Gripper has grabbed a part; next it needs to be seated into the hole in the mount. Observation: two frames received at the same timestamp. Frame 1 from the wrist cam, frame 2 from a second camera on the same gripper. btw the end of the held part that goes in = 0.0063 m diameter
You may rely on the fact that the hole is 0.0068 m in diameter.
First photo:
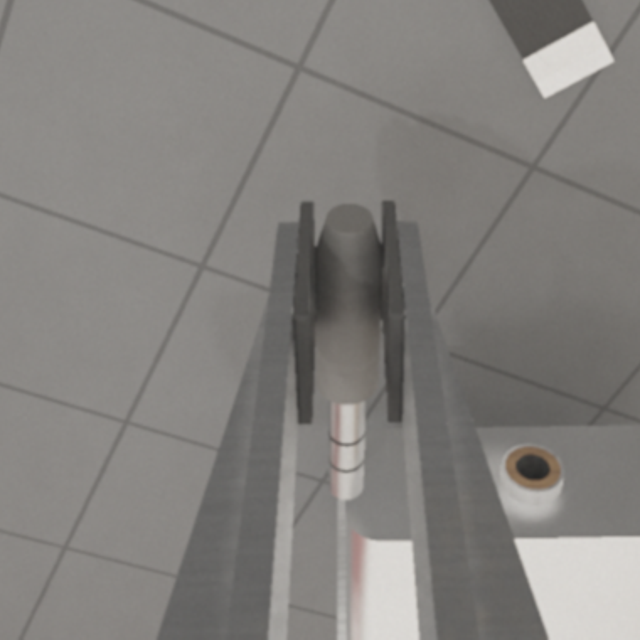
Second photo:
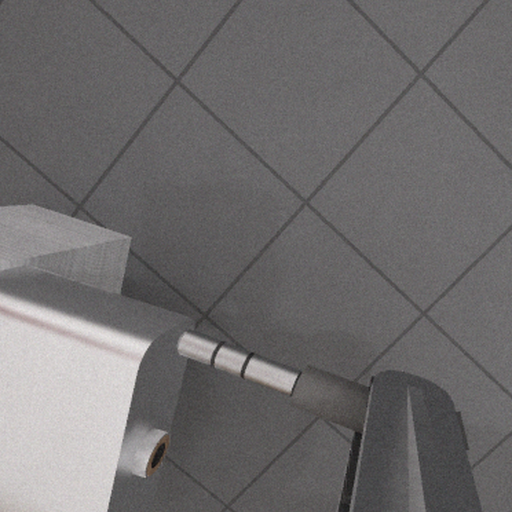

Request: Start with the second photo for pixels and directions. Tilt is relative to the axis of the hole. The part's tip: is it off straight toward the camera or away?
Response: Away, by 4°.
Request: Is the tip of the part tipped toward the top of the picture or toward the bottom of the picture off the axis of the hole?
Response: up
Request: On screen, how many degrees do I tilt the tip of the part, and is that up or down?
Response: 3°, down
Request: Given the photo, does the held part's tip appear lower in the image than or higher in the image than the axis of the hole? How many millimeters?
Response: higher, 27.5 mm
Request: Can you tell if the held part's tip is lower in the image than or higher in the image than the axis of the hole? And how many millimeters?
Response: higher, 27.5 mm
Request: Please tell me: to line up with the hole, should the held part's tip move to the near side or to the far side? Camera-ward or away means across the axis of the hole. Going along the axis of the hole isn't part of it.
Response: far side
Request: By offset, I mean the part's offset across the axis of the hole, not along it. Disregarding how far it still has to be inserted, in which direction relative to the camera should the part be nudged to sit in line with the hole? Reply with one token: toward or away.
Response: away
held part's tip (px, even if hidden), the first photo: [345, 488]
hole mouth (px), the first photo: [532, 467]
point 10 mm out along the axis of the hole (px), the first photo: [538, 431]
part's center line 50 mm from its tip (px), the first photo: [348, 294]
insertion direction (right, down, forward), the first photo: [-0.02, 0.83, 0.56]
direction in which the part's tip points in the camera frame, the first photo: [-0.03, 0.77, 0.63]
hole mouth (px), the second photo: [158, 455]
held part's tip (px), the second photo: [182, 340]
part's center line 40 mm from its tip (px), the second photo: [340, 400]
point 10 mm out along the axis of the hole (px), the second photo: [194, 466]
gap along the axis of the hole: 1.3 mm
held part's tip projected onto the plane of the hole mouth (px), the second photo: [177, 338]
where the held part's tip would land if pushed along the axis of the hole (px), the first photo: [345, 492]
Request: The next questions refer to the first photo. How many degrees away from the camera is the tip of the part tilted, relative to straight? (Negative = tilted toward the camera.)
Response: 5°
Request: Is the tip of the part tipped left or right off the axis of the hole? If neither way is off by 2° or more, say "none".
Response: none
